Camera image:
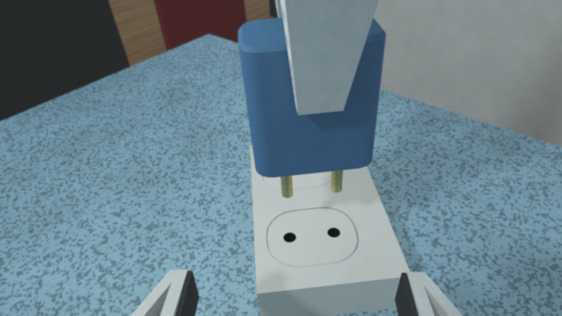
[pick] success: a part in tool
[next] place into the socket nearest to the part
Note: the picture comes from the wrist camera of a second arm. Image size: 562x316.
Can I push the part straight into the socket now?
Yes. It's lined up and straight, so guide it straight in.
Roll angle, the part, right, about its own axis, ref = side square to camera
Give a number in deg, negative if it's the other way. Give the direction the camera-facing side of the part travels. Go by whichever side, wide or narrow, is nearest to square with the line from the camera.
8
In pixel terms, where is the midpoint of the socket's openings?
(311, 235)
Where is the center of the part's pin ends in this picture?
(312, 192)
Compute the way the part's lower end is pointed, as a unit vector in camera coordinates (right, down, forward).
[0.06, 0.78, 0.63]
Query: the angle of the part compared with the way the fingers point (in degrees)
0 degrees
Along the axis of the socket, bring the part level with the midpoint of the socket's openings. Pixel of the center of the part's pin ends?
(312, 235)
